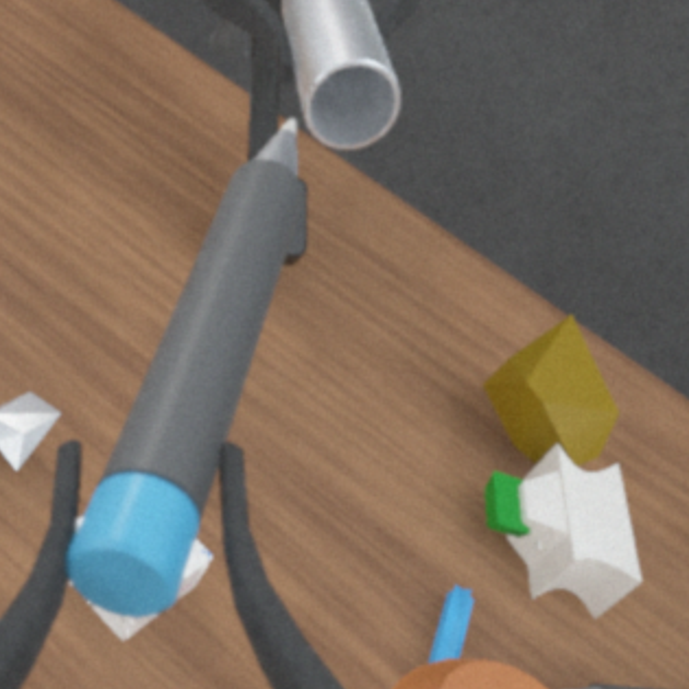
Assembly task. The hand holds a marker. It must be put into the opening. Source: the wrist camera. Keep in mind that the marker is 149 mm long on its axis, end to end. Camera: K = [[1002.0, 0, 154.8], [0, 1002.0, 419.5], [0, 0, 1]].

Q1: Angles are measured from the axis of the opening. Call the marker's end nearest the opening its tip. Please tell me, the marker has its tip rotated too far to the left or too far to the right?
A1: Too far to the right.

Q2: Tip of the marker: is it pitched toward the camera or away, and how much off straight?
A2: Away, 6°

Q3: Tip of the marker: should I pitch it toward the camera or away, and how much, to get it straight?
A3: Toward, 6°

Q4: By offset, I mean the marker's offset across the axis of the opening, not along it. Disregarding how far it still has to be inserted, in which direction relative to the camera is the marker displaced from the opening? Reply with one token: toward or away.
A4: toward

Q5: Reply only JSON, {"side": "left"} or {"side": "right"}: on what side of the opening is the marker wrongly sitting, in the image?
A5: {"side": "left"}

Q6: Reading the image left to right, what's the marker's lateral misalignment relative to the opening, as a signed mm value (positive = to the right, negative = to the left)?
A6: -15.2 mm
